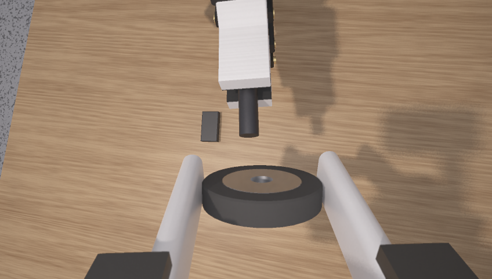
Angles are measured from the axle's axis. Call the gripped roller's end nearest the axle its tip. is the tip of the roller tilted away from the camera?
no
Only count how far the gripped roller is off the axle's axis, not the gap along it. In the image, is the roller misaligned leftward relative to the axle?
No
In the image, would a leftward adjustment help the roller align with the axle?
Yes
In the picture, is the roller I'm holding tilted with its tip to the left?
No
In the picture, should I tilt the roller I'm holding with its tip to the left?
Yes
